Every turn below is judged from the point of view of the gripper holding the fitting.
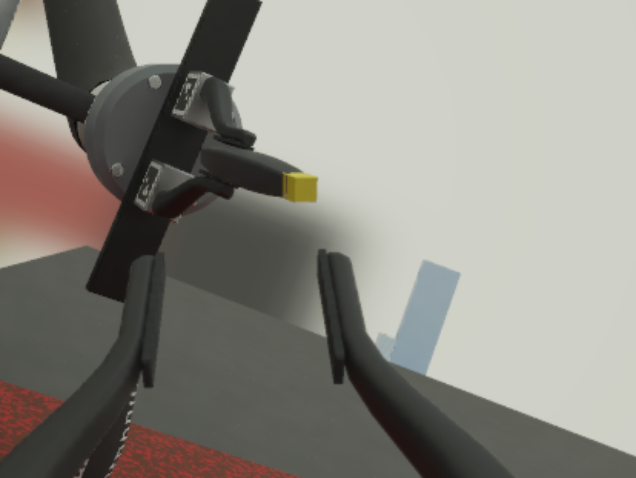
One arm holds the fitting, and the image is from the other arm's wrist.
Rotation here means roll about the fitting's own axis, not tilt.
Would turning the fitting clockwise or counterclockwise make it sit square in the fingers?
counterclockwise
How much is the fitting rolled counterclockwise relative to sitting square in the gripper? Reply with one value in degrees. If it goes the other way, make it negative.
-22.2
